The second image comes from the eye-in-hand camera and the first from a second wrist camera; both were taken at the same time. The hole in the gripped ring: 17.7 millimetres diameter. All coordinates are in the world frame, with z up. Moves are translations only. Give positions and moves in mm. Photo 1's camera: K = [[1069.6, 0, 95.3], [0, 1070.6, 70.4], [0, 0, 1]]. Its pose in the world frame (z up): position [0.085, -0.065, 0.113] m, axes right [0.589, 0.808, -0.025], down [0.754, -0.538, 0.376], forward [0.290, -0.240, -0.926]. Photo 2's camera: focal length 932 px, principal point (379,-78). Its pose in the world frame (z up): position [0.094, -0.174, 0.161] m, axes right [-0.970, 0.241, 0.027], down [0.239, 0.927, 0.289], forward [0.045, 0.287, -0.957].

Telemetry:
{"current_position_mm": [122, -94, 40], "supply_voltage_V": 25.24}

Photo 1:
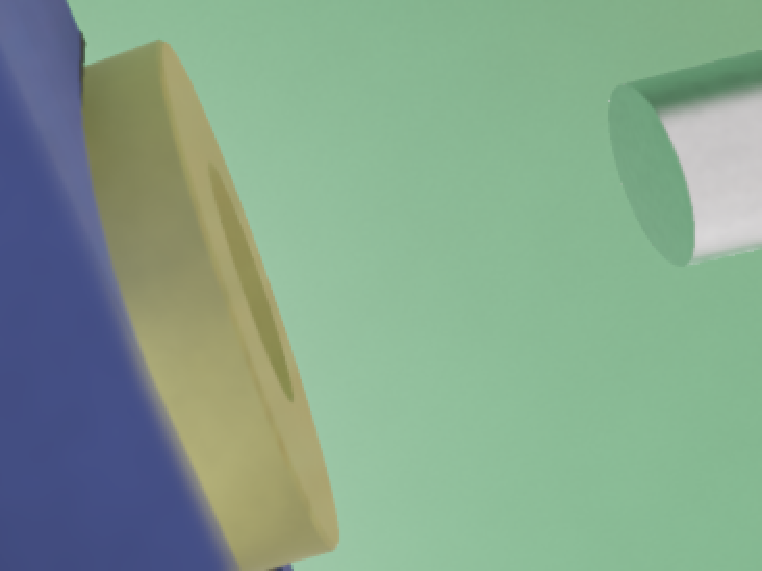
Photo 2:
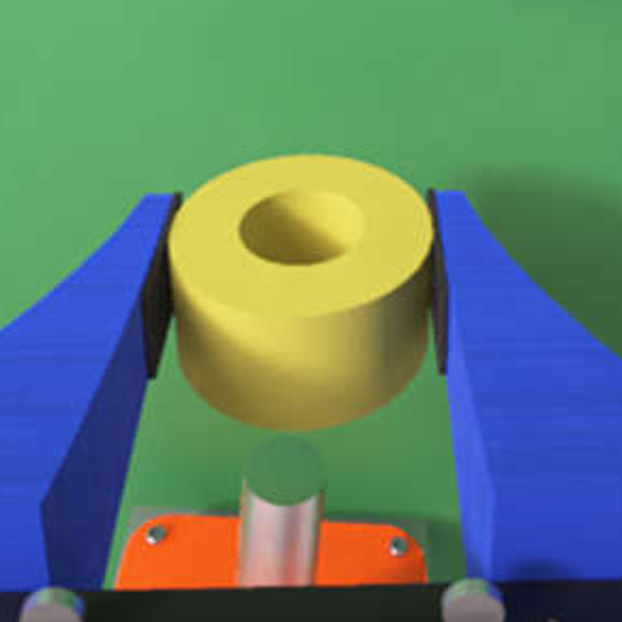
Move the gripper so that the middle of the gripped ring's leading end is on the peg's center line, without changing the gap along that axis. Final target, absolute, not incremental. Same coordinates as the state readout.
[123, -94, 37]

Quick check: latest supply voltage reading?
25.24 V
